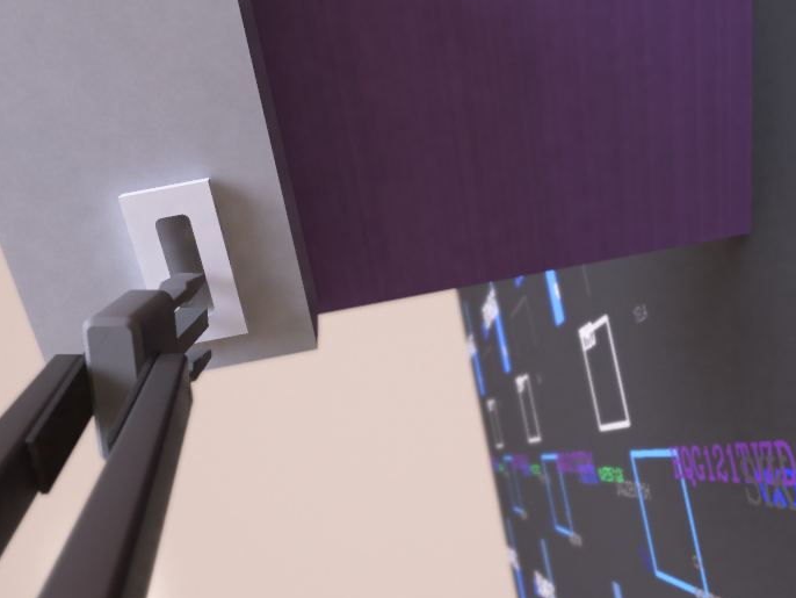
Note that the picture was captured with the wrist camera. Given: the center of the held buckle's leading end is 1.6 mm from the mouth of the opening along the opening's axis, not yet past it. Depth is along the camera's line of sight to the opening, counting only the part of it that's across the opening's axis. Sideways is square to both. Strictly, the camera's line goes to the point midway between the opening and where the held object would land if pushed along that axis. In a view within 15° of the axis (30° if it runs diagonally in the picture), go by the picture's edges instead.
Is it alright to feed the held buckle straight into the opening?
No. Tilt the held buckle's tail end 8 degrees to the right, pivoting on its tip. Roll it 10 degrees anticlockwise, as seen from its tail end. Shift the held buckle 5 mm to the left and 7 mm toward the viewer. Then push it straight in.
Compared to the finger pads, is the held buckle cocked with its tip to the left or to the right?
right
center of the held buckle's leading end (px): (195, 316)
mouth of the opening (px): (185, 268)
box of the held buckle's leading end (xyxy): [177, 272, 212, 358]
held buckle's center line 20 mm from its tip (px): (161, 350)
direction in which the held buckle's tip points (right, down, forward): [0.03, -0.36, 0.93]
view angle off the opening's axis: 18 degrees
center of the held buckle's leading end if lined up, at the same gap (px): (184, 270)
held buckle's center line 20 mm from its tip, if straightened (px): (177, 357)
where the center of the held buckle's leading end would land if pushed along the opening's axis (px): (196, 313)
